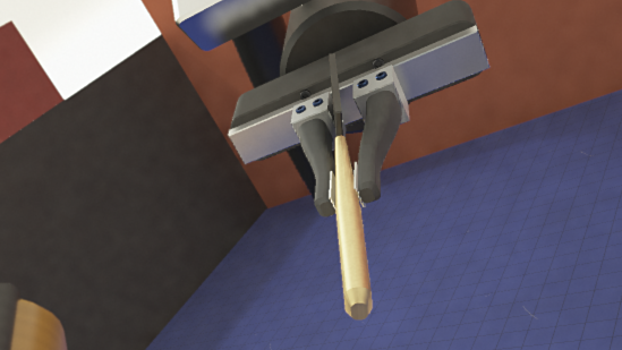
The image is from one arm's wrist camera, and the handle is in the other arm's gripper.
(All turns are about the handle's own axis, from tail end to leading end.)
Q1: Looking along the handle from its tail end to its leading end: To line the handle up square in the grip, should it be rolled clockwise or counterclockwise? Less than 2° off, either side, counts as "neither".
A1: Clockwise
